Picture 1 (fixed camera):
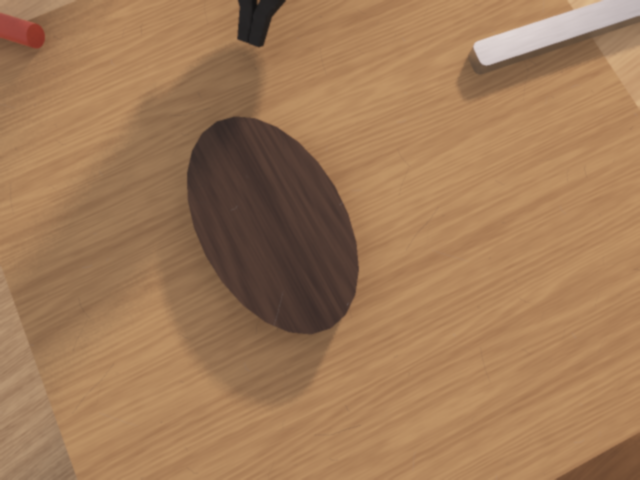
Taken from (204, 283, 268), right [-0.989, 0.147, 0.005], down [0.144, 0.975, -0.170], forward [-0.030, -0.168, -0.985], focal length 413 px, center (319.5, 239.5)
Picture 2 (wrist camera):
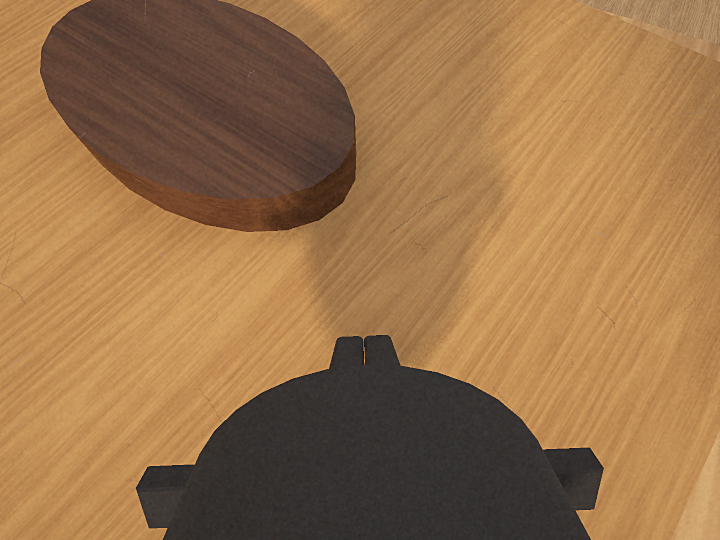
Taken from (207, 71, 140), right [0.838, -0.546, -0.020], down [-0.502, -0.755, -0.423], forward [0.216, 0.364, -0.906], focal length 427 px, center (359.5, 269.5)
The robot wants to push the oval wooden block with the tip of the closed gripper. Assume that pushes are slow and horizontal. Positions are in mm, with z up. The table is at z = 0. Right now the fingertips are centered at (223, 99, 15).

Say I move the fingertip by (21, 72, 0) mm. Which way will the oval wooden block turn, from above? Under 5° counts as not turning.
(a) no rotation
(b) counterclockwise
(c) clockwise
b

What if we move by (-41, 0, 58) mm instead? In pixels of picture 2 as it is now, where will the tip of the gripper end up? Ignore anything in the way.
(136, 400)

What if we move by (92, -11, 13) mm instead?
(634, 206)
